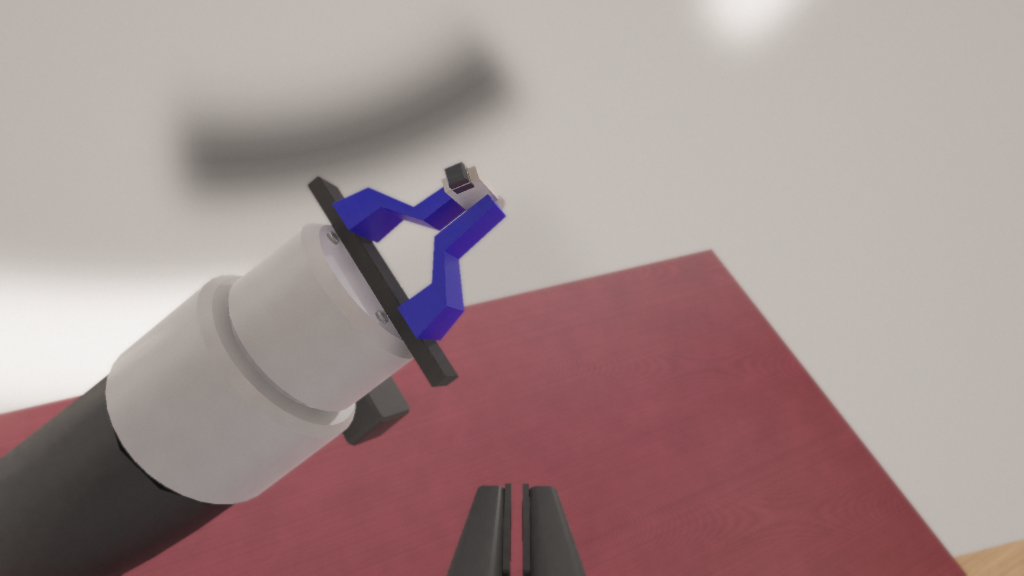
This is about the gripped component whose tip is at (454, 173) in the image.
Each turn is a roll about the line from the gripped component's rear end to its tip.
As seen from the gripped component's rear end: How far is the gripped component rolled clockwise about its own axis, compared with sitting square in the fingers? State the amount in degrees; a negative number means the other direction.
-18
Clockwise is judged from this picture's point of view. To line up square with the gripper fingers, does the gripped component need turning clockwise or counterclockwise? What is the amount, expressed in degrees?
counterclockwise, 18 degrees
